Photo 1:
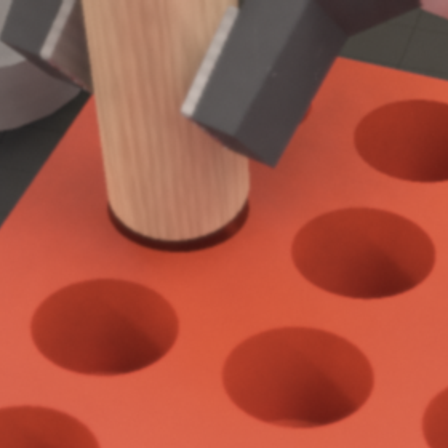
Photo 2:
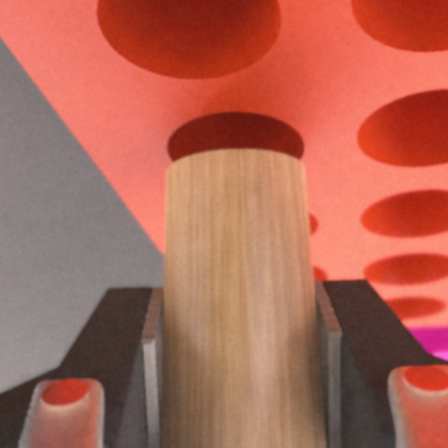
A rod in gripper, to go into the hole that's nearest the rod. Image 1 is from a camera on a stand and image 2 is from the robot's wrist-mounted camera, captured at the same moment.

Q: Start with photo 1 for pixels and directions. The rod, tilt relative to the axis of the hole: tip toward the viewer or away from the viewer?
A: Away
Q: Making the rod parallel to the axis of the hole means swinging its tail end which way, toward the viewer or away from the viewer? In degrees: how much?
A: Away, 10°
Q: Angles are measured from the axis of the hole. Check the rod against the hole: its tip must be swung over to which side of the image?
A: Left
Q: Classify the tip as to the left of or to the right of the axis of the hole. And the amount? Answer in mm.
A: 0.0 mm
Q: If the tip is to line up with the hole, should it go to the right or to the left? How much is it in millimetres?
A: 0.0 mm
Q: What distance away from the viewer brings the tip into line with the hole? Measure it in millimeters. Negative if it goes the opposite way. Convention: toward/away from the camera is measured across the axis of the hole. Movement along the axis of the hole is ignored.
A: 0.0
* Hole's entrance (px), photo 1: [178, 207]
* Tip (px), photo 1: [178, 186]
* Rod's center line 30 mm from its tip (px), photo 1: [164, 43]
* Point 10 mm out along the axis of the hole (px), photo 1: [178, 155]
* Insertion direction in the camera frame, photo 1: [0.01, 0.69, 0.73]
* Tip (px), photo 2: [235, 173]
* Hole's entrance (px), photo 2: [235, 150]
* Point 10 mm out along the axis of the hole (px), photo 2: [235, 207]
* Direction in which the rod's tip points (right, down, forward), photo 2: [-0.02, -0.92, 0.39]
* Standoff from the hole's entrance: 4.2 mm
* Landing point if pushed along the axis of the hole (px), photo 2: [235, 150]
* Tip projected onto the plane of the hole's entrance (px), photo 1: [178, 207]
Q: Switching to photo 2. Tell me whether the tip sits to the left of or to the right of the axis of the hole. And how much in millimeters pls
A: 0.0 mm
